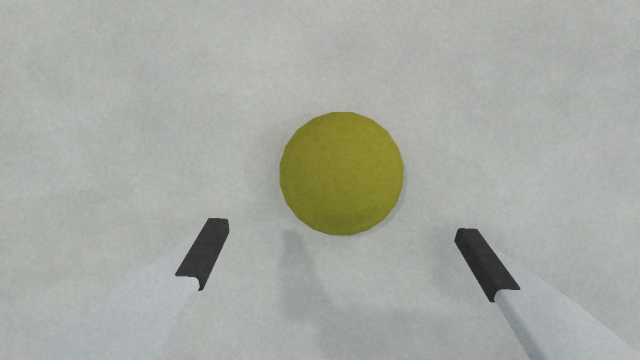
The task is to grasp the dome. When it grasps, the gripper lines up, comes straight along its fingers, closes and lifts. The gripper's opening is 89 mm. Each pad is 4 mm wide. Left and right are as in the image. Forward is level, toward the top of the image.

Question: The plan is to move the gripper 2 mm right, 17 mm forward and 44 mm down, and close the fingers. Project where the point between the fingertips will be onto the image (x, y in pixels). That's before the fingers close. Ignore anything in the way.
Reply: (341, 175)

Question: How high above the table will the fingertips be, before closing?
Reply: 10 mm

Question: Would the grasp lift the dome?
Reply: Yes.

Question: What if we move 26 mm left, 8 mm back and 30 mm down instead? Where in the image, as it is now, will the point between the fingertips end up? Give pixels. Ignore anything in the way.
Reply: (285, 228)

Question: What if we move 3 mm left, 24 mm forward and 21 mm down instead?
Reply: (332, 165)
